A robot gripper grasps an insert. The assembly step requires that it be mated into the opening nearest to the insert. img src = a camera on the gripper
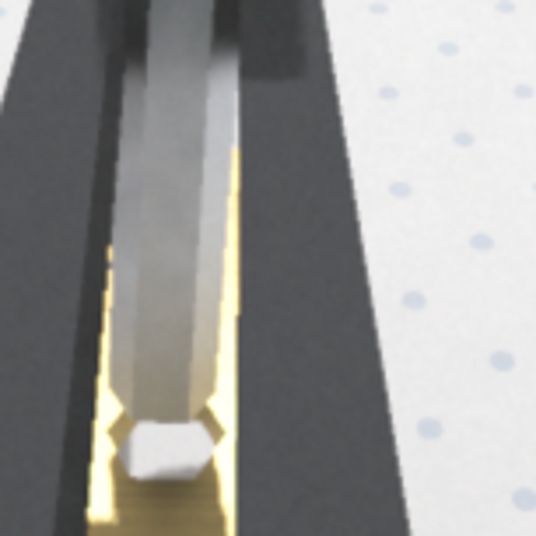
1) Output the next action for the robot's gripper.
Tilt the insert's rear end 4.4° left and 10.7° to the near side, pivoting on its leading end. Then guide it straight in.
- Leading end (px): [161, 394]
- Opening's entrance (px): [166, 432]
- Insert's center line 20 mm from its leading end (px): [169, 235]
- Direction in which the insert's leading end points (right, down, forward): [-0.06, 0.93, 0.37]
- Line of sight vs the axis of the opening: 38.4°
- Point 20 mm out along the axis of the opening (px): [160, 302]
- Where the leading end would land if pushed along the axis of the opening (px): [163, 431]
